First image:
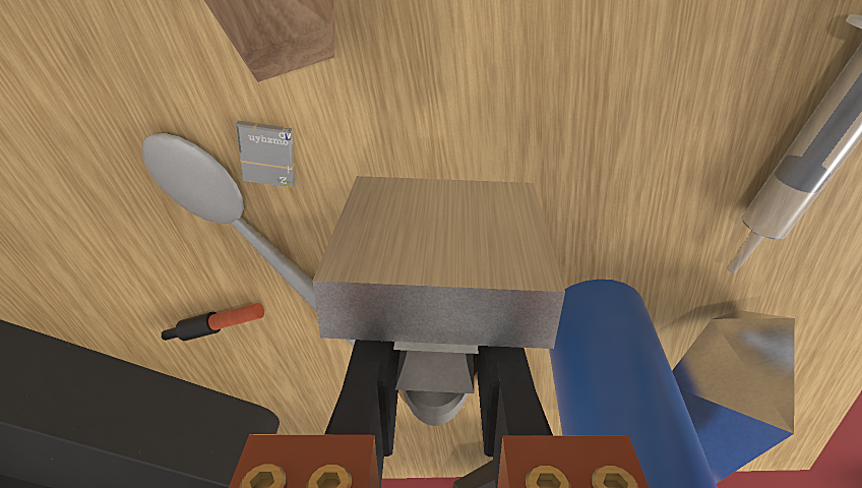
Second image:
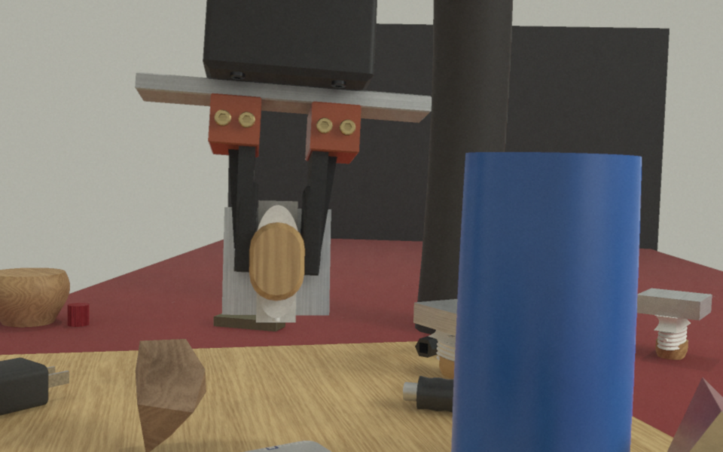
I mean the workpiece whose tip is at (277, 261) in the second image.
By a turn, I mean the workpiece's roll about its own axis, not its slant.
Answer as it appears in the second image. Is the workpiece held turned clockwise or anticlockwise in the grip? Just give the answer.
anticlockwise

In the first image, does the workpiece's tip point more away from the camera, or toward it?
away

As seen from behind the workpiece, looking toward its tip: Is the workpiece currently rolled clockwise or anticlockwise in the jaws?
clockwise

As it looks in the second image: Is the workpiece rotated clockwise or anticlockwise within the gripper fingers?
anticlockwise
